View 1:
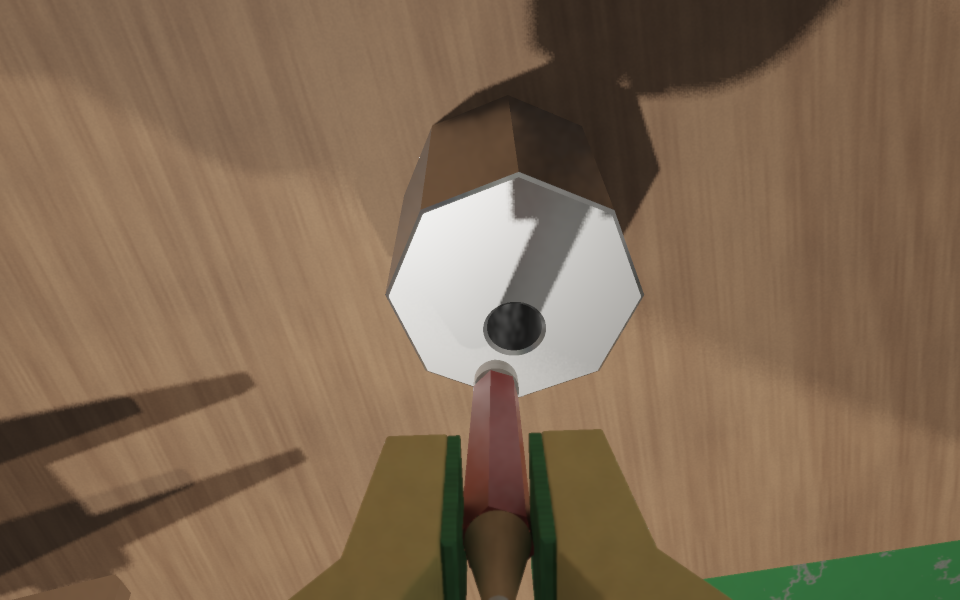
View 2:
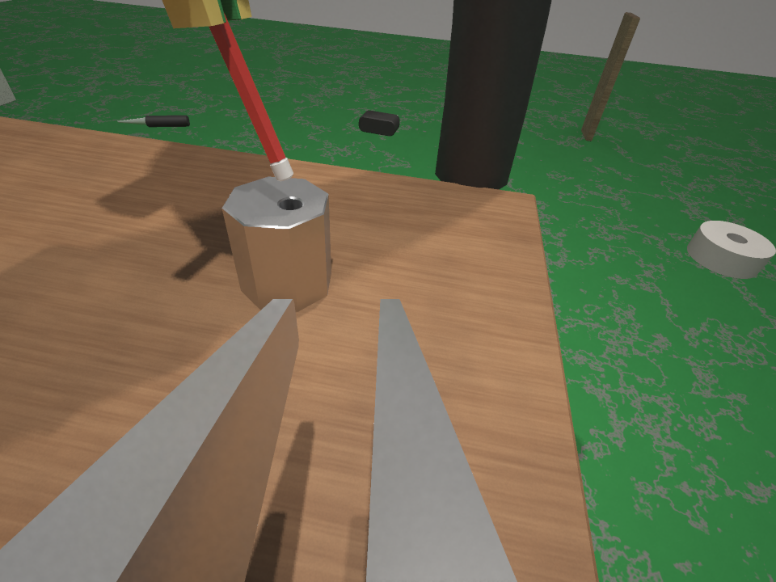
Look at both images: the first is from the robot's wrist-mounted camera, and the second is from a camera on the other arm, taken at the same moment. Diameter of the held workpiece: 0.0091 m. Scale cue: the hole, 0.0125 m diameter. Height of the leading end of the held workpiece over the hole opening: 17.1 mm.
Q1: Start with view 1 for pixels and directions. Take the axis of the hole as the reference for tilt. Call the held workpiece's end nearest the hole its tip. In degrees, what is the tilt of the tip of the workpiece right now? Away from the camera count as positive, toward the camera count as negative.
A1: +21°
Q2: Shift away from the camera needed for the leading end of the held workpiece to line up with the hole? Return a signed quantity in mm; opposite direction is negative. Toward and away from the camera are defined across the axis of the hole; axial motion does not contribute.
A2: -2
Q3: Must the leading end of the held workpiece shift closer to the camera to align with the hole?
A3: Yes
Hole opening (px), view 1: (514, 329)
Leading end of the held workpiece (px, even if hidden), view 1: (495, 380)
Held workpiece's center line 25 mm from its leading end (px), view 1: (496, 414)
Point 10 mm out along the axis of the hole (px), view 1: (516, 353)
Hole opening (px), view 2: (290, 203)
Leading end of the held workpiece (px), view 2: (285, 178)
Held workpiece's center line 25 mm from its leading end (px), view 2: (263, 127)
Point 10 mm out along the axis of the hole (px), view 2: (289, 186)
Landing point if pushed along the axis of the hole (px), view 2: (289, 208)
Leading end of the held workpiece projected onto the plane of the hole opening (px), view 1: (493, 336)
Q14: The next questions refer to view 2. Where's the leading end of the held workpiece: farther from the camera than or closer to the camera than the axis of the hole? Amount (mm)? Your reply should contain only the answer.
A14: 5 mm closer
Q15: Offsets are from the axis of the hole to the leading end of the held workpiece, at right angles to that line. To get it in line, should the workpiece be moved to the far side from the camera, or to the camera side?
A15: To the far side from the camera, 5 mm.
